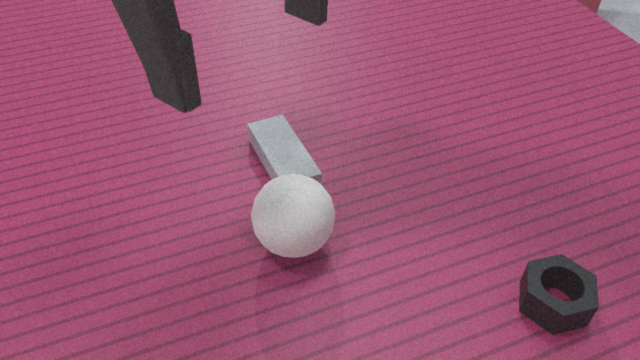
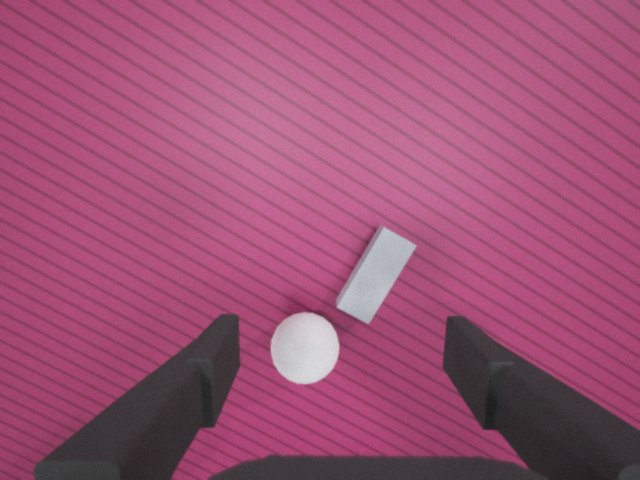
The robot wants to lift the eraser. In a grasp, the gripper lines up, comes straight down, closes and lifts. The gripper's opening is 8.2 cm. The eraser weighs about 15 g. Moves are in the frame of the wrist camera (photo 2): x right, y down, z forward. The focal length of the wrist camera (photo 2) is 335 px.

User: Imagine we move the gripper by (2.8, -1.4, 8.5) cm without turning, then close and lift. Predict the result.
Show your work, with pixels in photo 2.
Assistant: Open fingertips: (313, 279) and (439, 281)
Their height above the table: 0.7 cm
Way in: clear.
The fingers overlap it by 0.6 cm from their tips.
Width at the pads: 3.4 cm
Once gripped, the pads press on it head-on.
Weight: about 15 g
Center of mass: (374, 274), 0.5 cm horizontally from the middle of where it's gripped
The pads can hold that.
Answer: It's held firmly, and lifts cleanly.
